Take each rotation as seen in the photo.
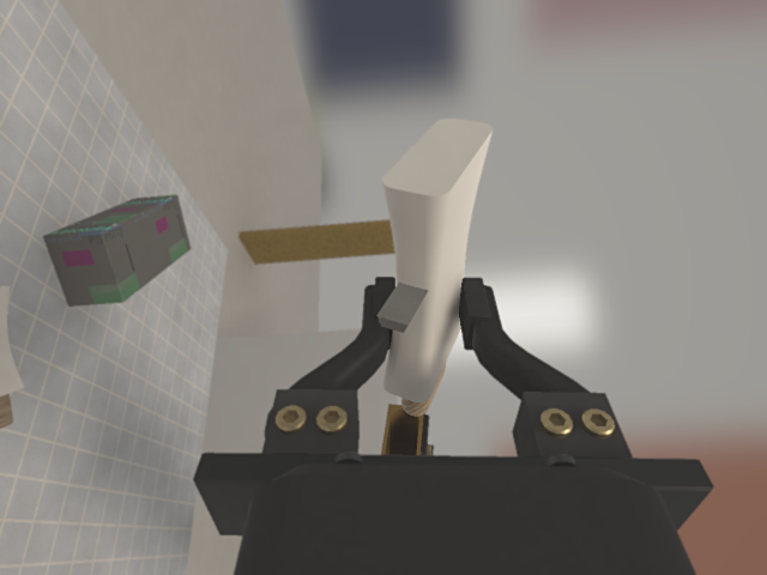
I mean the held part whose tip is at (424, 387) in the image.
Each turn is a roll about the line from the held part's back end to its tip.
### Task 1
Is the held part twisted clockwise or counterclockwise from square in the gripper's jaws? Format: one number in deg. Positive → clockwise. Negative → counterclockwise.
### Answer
+23
